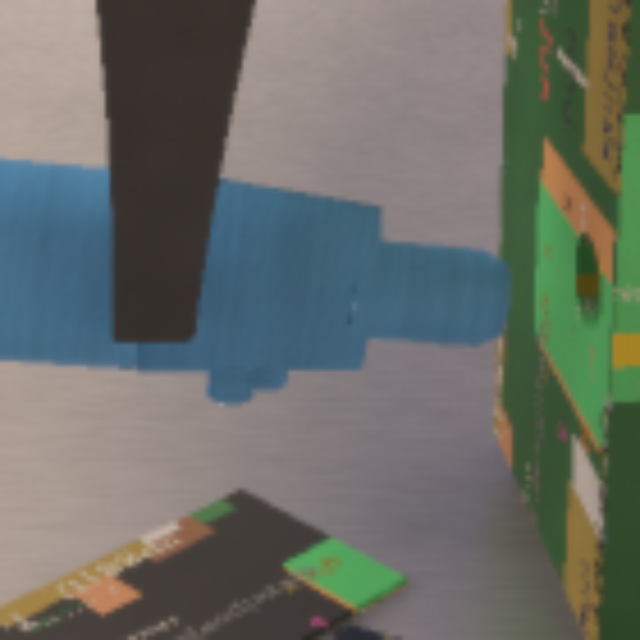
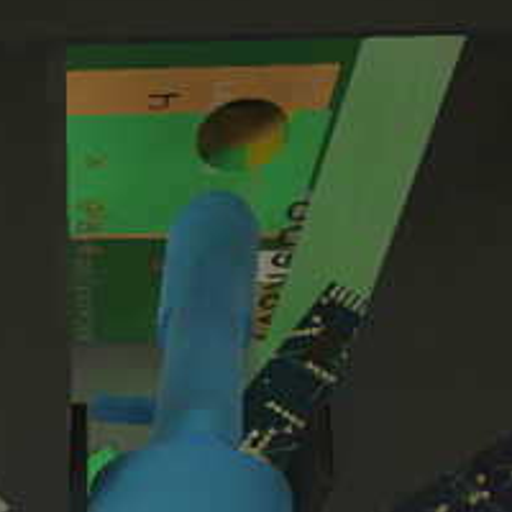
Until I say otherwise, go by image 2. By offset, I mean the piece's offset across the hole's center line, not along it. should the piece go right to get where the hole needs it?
yes

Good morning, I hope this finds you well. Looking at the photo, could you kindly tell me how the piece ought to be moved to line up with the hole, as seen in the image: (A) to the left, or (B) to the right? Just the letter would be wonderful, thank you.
B

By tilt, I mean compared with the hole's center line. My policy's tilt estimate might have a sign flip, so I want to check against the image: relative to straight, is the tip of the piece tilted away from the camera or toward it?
The tip is tilted away from the camera.

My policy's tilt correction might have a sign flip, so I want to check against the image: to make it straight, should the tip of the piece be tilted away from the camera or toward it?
The tip should be tilted toward the camera.

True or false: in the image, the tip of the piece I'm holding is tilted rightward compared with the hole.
True

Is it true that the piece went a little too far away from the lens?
Yes

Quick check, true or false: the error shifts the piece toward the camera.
False
